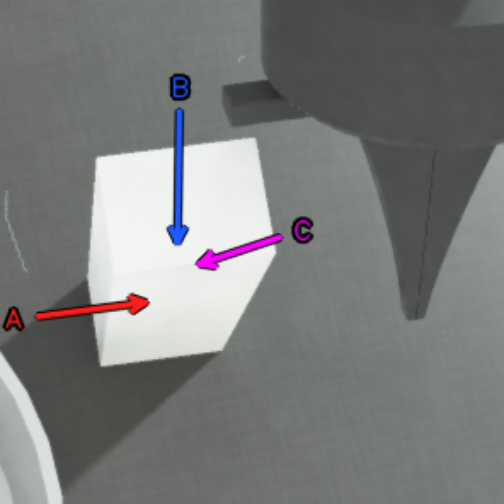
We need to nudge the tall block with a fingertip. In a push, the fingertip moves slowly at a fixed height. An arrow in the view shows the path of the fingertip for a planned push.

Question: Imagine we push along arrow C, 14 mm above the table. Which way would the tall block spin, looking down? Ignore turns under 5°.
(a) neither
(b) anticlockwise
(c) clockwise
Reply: b
